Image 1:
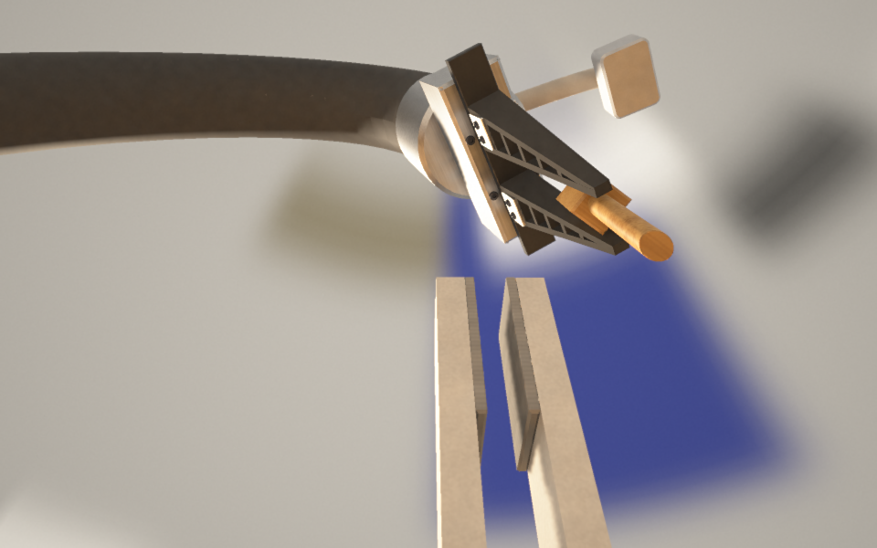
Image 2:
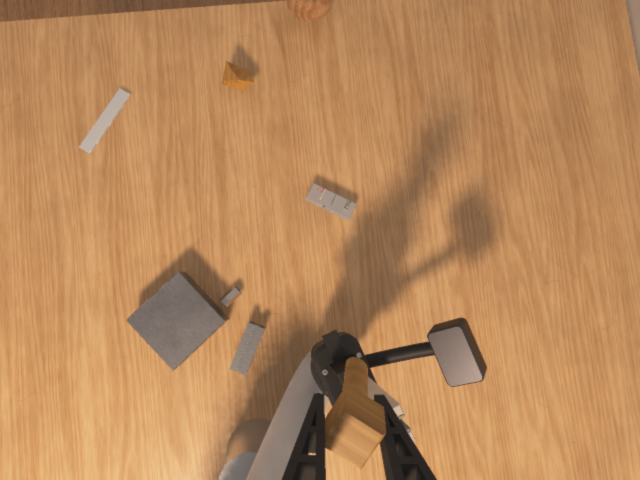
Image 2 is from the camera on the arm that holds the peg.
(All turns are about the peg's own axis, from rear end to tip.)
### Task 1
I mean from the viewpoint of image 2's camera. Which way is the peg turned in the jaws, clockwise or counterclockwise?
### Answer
clockwise
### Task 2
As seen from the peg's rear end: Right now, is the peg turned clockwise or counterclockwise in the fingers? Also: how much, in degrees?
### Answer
clockwise, 30 degrees
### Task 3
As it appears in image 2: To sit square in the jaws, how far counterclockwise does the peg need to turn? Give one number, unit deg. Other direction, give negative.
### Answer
30
